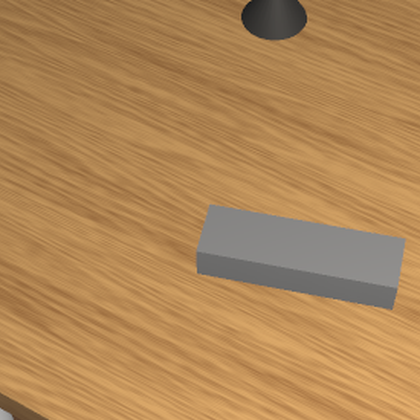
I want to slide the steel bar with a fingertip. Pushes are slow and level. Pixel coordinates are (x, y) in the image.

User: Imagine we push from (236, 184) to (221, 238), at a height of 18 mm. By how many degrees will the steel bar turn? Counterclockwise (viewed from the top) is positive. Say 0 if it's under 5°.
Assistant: 21
